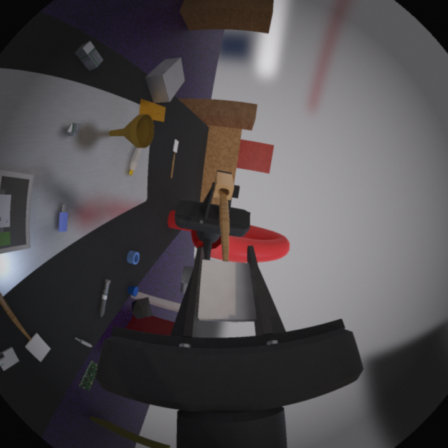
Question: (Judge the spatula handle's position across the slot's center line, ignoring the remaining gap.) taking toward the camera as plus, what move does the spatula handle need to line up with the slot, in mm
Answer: +2 mm
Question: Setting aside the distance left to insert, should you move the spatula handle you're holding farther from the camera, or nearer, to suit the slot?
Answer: Nearer
